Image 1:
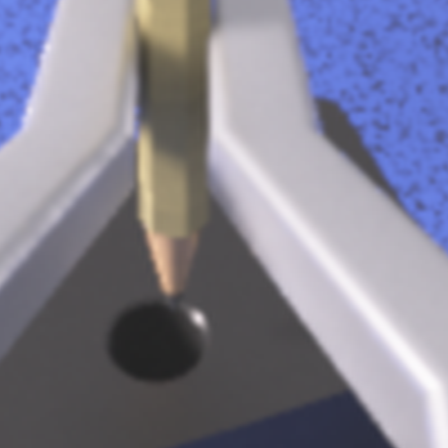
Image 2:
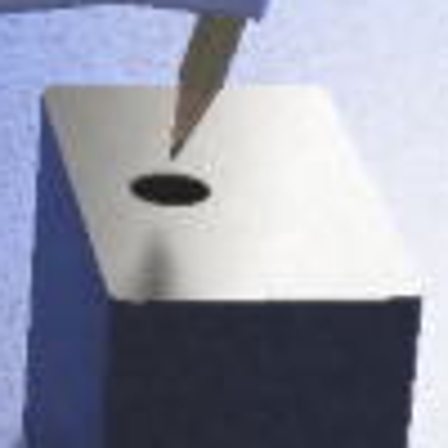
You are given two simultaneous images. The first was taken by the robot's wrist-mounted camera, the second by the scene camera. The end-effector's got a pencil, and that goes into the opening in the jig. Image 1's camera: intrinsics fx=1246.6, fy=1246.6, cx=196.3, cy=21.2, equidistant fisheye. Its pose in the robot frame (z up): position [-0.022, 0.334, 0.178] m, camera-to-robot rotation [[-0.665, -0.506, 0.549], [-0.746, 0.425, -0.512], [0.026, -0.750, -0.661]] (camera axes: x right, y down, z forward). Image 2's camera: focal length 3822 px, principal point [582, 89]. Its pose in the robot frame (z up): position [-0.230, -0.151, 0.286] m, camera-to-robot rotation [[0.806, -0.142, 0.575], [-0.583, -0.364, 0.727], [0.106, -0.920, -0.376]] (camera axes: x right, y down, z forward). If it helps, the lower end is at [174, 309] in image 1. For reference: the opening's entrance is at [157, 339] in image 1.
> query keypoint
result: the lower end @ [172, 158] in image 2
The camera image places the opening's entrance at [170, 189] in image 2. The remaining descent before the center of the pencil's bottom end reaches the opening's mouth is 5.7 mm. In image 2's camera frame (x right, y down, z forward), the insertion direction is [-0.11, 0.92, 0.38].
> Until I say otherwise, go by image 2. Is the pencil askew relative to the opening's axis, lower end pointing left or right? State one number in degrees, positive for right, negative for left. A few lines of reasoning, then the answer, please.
Lower end at [172, 158]
20 mm back along its center line: [215, 38]
If it were straight, that would be at [182, 30]
The difference has a component of 33.7 px right
At about 7.06 px/mm, that's 33.7 / 7.06 = 4.8 mm
Its rear end leans asin(4.8 / 20) = 14° that way, so its lower end points left
Answer: -14
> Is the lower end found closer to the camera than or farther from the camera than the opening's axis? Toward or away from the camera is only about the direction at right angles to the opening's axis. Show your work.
Image 2: lower end at [172, 158], opening at [170, 189]
Image 1: lower end at [174, 309], opening at [157, 339]
Let g be the gap along the axis, d the offset away from image 2's camera, and s the offset to the right in image 2
s ≈ 0.1 mm
In image 2 it looks 4.4 mm out along the axis: 0.91 g + 0.41 d = 4.4
In image 1 it looks 1.9 mm across the axis (right is positive): -0.99 d - 0.15 s = 1.9
Solving: g = 5.7 mm, d = -1.9 mm
Answer: closer
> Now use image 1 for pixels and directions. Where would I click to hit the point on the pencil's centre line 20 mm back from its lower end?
[173, 161]
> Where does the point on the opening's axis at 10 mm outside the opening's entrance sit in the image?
[157, 288]
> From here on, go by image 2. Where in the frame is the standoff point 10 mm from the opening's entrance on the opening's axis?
[174, 126]
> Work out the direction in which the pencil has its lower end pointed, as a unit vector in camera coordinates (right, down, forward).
[-0.34, 0.87, 0.36]
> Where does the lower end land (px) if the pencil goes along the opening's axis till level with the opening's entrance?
[170, 194]
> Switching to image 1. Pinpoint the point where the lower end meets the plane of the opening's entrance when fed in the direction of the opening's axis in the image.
[173, 337]
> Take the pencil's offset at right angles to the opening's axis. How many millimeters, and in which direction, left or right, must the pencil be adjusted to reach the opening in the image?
1.9 mm, left
